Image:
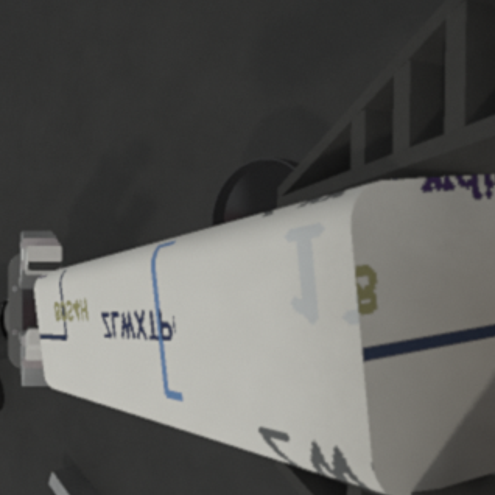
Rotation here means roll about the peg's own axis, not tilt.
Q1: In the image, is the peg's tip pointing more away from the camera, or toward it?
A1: away
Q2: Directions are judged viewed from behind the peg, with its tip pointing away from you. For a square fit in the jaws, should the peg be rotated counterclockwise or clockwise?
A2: clockwise
